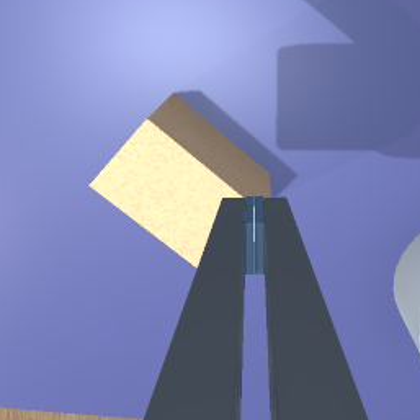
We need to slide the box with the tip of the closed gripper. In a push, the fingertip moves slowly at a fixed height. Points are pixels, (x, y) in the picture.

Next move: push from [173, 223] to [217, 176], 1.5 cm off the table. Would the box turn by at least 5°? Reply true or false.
true
